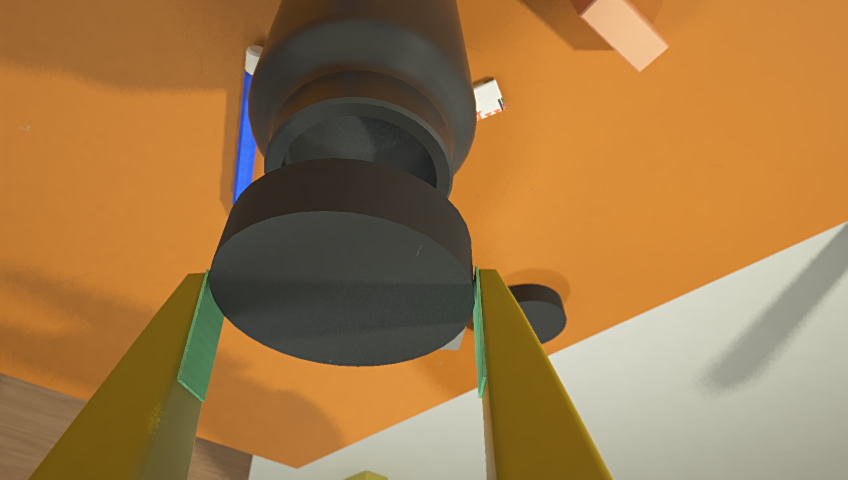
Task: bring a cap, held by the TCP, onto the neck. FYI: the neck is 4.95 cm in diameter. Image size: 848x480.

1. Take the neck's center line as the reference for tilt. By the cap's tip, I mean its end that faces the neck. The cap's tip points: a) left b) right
b

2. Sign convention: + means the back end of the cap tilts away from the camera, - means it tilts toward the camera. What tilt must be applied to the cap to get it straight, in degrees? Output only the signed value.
-3

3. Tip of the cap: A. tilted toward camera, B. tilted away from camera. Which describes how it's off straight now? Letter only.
A

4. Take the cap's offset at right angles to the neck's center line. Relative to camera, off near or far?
Near

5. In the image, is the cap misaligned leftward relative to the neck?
Yes
